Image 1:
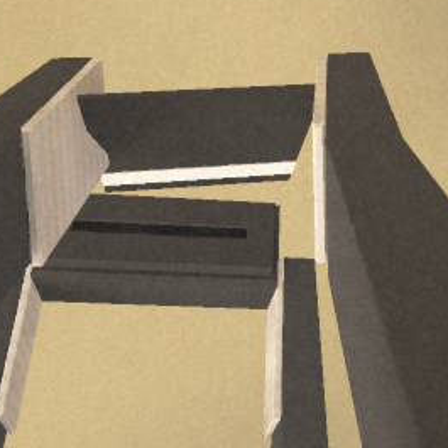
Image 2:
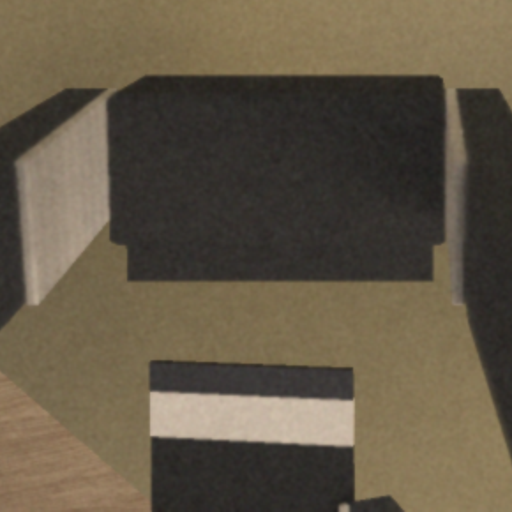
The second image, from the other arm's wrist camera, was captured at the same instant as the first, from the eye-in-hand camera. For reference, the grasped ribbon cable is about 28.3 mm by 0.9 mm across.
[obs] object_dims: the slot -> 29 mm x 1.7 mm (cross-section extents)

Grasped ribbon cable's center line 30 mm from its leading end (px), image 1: [202, 119]
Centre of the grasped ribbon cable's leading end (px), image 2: [250, 365]
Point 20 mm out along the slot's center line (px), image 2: [288, 410]

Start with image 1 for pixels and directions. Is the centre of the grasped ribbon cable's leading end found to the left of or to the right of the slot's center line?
Right

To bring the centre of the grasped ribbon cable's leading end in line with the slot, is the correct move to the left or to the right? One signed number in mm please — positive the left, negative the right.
5.7

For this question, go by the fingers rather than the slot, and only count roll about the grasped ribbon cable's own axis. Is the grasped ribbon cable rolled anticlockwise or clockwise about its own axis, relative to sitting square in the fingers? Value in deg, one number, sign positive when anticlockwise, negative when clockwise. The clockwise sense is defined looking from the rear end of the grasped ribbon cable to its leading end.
6
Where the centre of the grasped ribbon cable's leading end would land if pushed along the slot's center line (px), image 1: [195, 214]
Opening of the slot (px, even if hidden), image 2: [287, 264]
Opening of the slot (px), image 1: [161, 229]
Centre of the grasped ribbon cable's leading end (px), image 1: [199, 183]
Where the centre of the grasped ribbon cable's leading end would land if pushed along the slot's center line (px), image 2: [248, 256]
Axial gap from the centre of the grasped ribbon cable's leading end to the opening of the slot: 15.2 mm

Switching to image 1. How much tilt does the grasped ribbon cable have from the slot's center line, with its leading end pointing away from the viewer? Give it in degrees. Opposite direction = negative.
5

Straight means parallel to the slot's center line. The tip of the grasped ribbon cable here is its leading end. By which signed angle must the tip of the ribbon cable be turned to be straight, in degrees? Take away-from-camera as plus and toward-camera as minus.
-5°
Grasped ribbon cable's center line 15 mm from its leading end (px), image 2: [251, 476]
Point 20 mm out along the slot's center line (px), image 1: [161, 187]

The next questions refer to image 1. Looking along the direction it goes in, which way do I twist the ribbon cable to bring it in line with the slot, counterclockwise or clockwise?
Twist it 7° clockwise.

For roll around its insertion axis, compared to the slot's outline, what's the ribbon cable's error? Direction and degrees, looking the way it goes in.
Counterclockwise 7°

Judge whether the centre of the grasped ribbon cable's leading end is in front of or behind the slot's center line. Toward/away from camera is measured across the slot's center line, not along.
Behind

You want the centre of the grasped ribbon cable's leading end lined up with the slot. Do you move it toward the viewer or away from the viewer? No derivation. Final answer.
Toward

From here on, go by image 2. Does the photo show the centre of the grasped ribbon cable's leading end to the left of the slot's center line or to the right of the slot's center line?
Left
